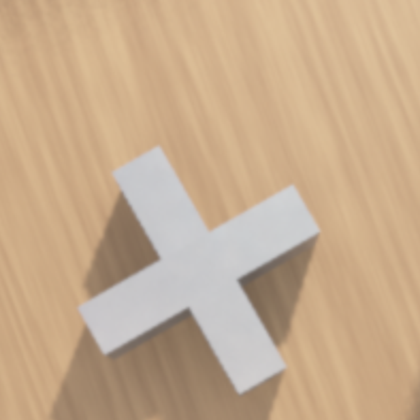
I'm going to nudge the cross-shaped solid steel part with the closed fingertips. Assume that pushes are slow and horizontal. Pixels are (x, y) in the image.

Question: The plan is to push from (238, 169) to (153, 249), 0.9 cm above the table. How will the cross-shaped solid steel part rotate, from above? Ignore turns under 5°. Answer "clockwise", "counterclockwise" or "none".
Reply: counterclockwise
